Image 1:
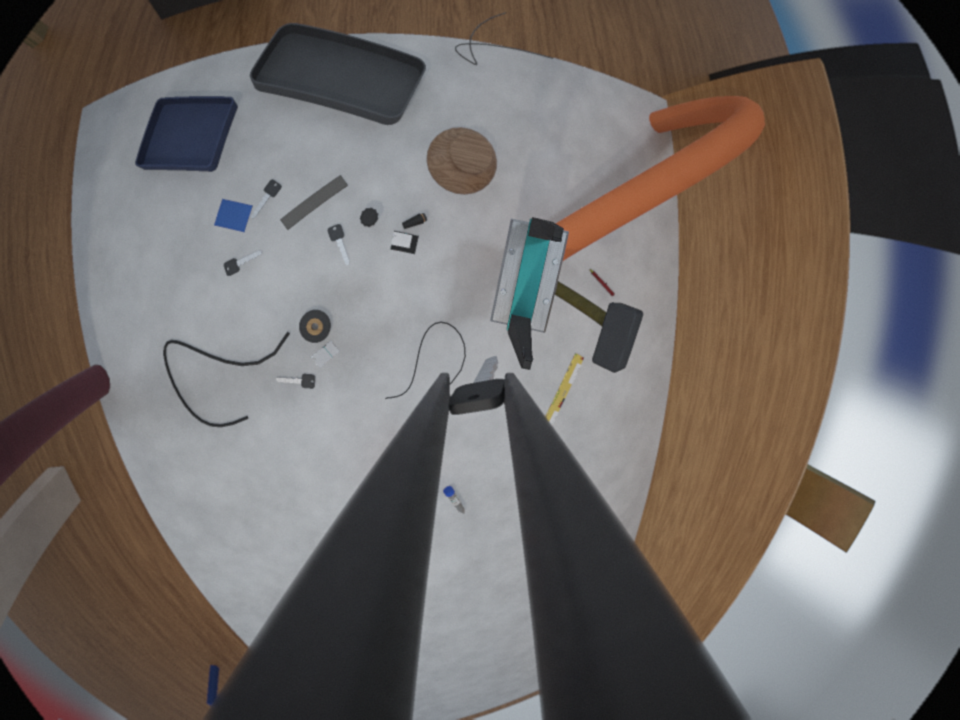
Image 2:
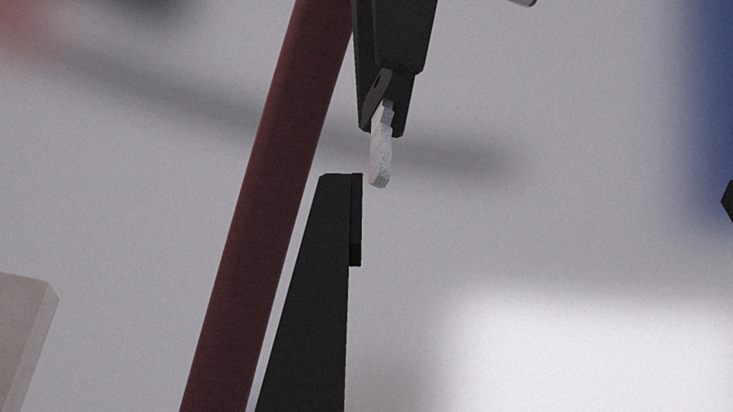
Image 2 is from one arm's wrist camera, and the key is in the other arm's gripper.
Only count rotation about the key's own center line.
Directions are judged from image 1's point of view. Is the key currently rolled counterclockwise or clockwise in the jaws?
Counterclockwise
